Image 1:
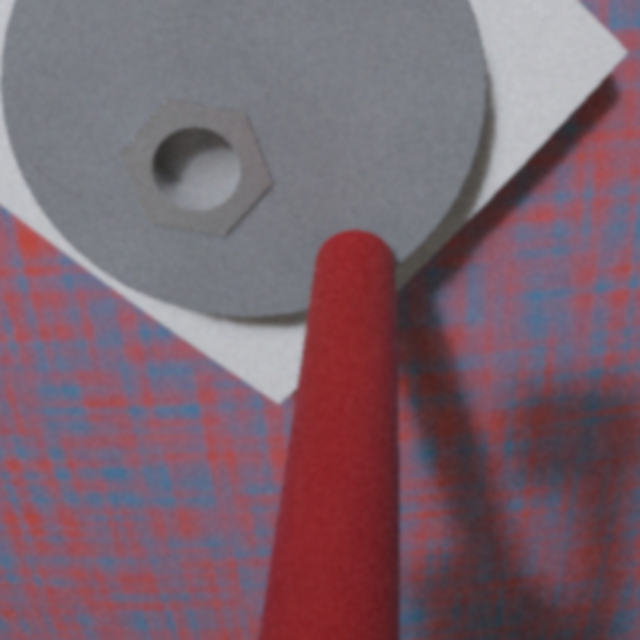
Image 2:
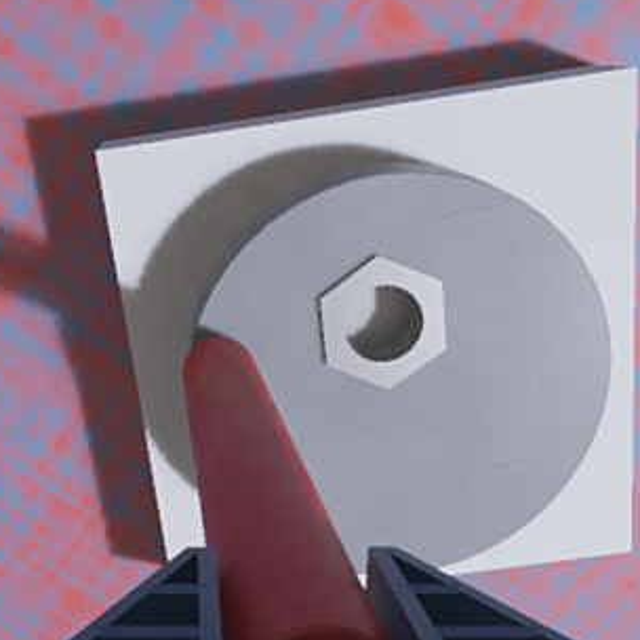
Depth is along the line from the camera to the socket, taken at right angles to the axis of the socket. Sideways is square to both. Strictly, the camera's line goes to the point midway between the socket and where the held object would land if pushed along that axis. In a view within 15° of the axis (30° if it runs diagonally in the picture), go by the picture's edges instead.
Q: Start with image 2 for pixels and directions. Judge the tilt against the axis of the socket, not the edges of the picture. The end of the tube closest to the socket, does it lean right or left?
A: It leans left.
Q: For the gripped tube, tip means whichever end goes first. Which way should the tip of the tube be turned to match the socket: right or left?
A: Right
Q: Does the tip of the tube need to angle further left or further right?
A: Further right
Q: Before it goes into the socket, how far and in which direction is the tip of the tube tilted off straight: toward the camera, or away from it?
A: 4.3° away from the camera
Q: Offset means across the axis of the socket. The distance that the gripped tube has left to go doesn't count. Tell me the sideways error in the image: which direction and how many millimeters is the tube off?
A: Left, 36.4 mm
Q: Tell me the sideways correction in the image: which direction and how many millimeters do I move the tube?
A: Right, 36.4 mm
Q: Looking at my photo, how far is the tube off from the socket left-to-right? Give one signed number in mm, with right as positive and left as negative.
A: -36.4 mm
